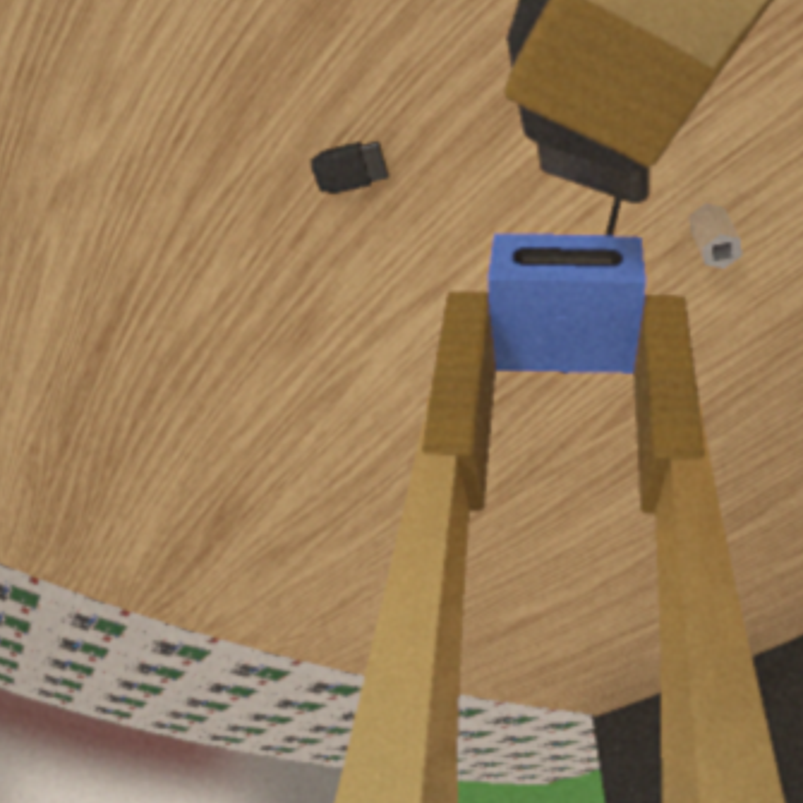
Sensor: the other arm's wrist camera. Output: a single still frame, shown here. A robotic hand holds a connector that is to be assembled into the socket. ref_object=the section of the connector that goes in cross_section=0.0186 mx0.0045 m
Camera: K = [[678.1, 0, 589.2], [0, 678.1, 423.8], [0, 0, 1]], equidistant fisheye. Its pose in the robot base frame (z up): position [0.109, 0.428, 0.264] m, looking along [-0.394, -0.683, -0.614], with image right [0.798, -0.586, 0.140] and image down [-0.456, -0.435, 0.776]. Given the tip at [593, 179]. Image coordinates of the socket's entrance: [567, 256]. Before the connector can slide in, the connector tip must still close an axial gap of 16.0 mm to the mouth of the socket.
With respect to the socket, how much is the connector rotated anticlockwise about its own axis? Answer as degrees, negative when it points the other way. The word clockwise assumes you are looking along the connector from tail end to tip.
-31
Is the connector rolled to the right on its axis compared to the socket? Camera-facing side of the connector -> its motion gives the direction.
No
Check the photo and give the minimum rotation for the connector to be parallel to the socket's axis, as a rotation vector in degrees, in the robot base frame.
[-6, 5, -7]
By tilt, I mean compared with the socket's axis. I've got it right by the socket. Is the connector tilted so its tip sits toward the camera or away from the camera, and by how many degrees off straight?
Tip away from the camera, 9°
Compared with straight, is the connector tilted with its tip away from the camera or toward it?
It's tilted with its tip away from the camera.
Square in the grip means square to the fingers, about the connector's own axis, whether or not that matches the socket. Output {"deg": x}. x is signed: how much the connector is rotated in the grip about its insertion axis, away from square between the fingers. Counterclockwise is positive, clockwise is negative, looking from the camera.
{"deg": -32}
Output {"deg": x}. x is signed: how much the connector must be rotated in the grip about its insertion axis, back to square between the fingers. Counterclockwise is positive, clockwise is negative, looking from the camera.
{"deg": 32}
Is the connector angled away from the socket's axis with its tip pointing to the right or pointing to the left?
Right
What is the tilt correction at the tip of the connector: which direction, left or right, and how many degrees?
Left, 6°
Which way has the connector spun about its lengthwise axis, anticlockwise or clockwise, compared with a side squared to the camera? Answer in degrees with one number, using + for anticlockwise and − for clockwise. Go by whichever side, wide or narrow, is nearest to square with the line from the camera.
-33
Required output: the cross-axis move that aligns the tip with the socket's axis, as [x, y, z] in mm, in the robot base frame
[-2.9, 2.3, -0.2]
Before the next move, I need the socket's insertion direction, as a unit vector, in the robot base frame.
[-0.61, -0.78, -0.08]
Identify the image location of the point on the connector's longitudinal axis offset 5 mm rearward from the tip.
[591, 155]
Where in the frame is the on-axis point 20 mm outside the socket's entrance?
[569, 158]
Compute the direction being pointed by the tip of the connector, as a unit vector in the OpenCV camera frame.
[0.06, 0.43, 0.90]
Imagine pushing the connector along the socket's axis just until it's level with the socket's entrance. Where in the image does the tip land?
[589, 256]
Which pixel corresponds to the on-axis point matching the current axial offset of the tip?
[569, 180]
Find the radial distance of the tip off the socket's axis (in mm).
3.7 mm
